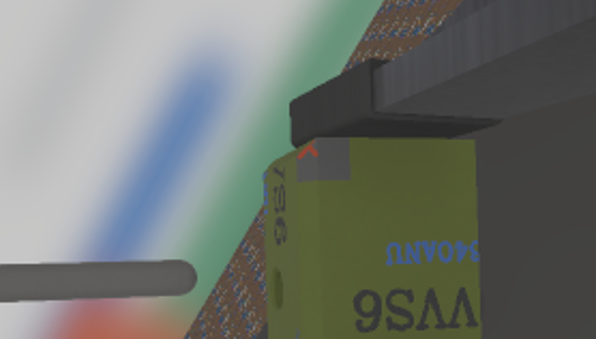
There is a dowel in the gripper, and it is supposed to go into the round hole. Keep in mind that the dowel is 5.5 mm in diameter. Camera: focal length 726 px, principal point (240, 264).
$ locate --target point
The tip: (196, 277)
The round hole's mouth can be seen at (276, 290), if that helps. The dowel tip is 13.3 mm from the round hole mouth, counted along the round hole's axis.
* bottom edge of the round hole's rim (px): (277, 309)
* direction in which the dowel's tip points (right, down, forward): [0.97, -0.03, 0.23]
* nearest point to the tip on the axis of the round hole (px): (194, 293)
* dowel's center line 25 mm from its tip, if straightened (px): (25, 282)
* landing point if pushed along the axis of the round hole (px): (280, 274)
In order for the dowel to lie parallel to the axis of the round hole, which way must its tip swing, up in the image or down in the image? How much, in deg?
0 degrees
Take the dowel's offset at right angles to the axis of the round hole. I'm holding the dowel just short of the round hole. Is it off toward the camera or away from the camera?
It's off toward the camera.
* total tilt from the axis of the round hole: 0 degrees
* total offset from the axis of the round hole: 3.6 mm
